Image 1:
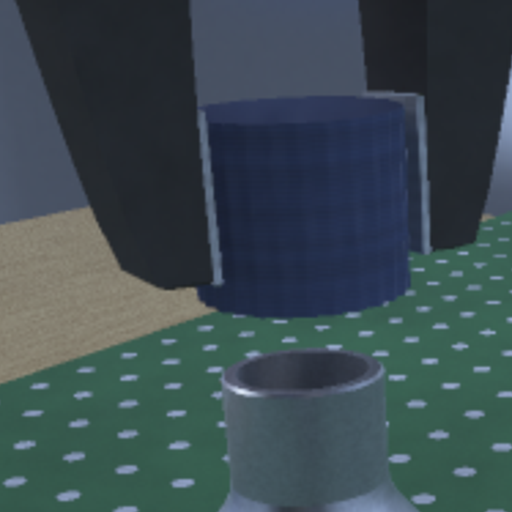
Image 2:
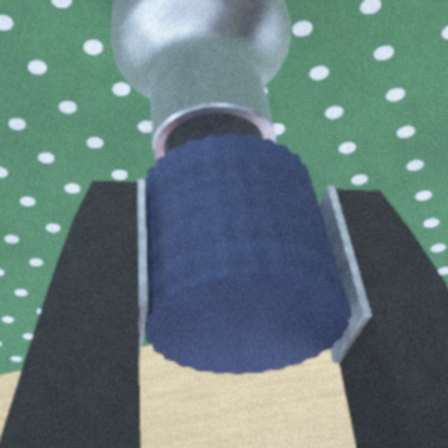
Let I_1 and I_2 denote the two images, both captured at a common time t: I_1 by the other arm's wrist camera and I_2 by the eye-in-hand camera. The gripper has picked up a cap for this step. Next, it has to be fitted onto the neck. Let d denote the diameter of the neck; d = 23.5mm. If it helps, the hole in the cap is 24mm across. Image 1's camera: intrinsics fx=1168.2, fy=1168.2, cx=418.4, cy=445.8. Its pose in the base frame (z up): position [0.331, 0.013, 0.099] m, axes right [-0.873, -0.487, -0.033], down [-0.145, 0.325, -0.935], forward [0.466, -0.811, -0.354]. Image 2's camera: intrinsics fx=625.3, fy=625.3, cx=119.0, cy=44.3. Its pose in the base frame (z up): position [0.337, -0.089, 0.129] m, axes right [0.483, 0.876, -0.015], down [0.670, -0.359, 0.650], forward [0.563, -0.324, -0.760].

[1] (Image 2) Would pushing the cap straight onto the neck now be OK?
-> No. Move the cap 0.001 m to the left and 0.003 m away from the viewer. Then push it straight on.
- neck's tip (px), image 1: [302, 369]
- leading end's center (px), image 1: [304, 288]
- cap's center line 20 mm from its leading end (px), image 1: [294, 140]
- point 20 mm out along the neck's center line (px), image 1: [292, 230]
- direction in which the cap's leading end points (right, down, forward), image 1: [0.03, 0.92, 0.39]
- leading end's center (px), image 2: [224, 192]
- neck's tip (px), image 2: [213, 147]
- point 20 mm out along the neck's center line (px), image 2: [225, 240]
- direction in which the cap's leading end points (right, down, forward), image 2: [0.00, -0.62, 0.78]
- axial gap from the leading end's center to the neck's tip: 0.013 m
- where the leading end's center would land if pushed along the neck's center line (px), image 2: [216, 137]
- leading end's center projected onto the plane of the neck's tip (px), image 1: [310, 375]
